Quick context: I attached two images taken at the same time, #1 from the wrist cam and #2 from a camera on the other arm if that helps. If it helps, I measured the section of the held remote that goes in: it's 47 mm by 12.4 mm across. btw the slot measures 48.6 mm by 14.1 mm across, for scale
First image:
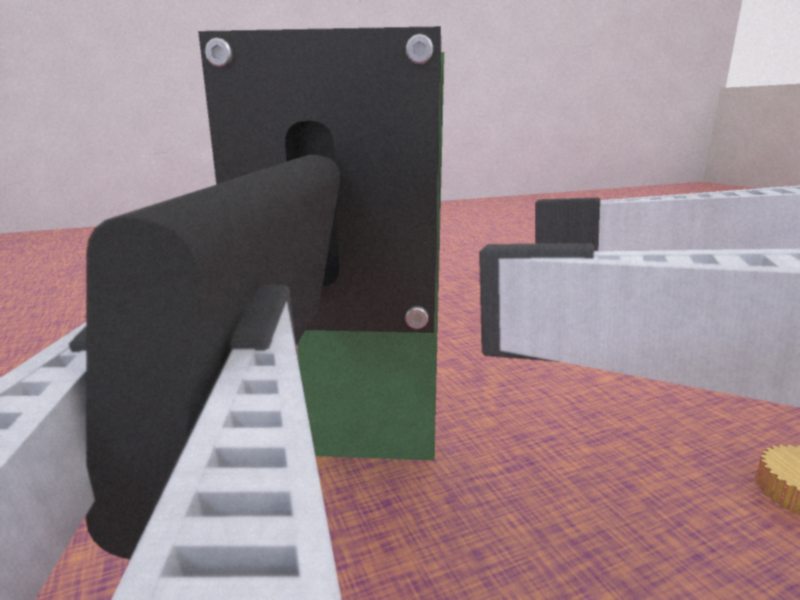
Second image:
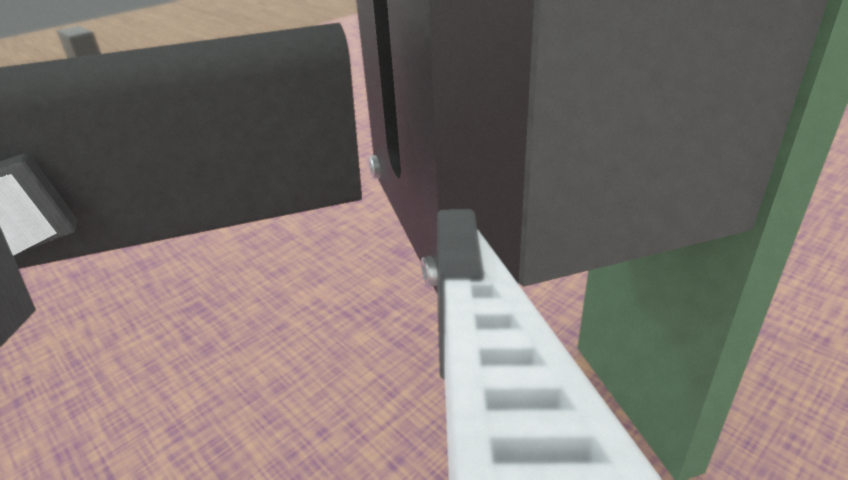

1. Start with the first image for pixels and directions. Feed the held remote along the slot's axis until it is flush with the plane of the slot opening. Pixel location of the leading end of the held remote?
x=314, y=233
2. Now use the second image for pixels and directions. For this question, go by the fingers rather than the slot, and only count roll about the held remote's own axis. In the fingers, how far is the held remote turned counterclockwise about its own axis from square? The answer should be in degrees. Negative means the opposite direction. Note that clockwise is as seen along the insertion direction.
-12
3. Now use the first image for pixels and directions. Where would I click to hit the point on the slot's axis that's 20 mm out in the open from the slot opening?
x=296, y=221
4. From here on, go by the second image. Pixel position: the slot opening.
x=387, y=83
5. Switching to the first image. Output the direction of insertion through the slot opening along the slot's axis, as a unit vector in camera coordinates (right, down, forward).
[0.07, -0.34, 0.94]
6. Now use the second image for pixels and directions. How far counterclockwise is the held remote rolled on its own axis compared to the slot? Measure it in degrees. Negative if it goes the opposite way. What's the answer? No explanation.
-12
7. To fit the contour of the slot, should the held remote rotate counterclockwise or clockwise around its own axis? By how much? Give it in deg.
Counterclockwise, 12°
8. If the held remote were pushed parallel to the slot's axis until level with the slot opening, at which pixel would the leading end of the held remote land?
x=389, y=113
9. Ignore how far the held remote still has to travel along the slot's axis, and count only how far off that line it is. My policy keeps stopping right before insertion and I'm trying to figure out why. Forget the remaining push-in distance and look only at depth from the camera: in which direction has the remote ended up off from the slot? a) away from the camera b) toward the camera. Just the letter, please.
a
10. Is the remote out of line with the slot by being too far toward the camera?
No
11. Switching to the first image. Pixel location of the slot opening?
x=313, y=208
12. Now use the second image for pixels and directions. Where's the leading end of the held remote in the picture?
x=351, y=120
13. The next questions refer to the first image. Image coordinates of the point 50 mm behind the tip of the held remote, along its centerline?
x=249, y=298
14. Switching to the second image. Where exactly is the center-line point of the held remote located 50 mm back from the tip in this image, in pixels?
x=129, y=157
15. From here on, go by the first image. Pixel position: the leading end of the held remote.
x=307, y=240
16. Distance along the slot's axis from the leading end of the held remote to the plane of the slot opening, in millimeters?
10 mm
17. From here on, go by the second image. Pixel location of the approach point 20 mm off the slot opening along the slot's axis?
x=302, y=96
